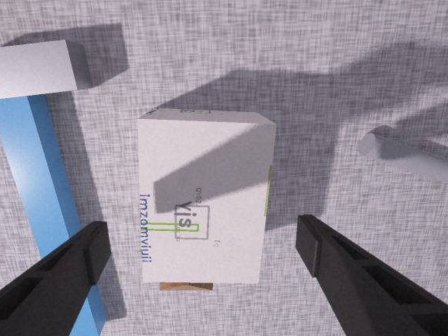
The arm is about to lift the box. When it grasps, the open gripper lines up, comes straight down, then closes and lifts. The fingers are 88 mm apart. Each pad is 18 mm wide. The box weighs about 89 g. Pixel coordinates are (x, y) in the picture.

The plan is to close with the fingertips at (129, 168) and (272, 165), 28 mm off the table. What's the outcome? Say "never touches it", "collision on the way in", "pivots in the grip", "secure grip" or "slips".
secure grip
